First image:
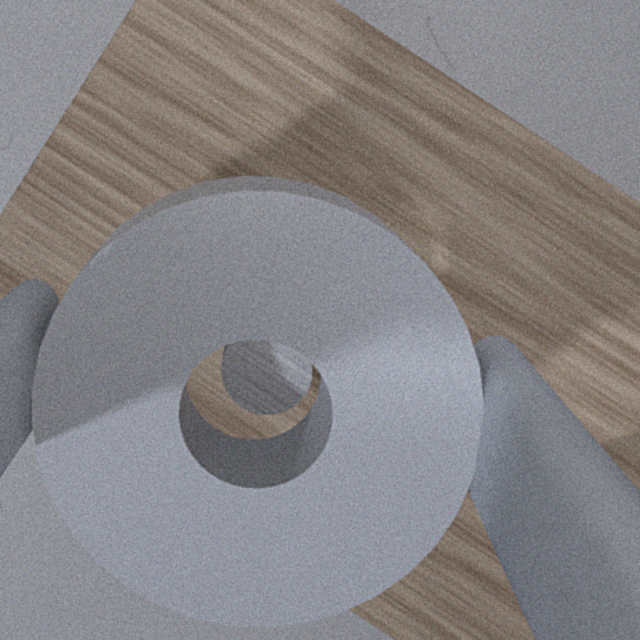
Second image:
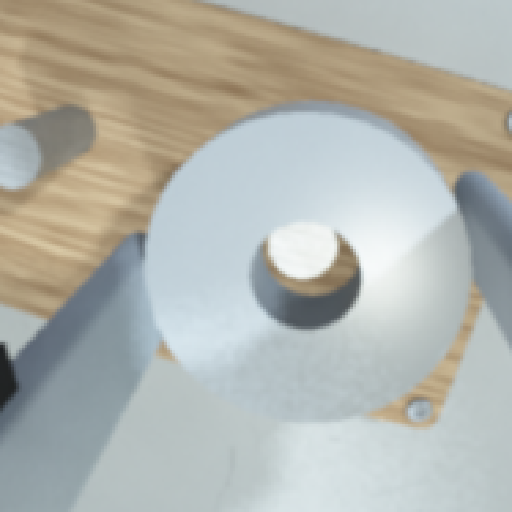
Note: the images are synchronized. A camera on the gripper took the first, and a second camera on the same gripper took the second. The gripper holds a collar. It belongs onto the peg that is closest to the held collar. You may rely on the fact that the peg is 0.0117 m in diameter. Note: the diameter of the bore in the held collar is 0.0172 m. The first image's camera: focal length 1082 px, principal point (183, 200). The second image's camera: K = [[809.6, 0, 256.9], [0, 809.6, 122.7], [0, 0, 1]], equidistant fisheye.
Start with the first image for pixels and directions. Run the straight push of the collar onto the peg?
No. Swing the collar's rear end 2 degrees left, pivoting on its leading end. Then guide it straight on.
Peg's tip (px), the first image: (266, 370)
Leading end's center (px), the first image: (252, 374)
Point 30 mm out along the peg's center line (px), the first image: (263, 453)
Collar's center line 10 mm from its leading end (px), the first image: (254, 398)
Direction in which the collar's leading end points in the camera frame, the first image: [0.04, -0.12, 0.99]
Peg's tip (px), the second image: (302, 246)
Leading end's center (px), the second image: (312, 247)
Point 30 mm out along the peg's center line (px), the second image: (296, 304)
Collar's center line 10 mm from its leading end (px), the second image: (308, 265)
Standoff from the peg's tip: 2.2 mm
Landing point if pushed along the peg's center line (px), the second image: (312, 244)
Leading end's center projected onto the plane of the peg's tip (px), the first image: (253, 369)
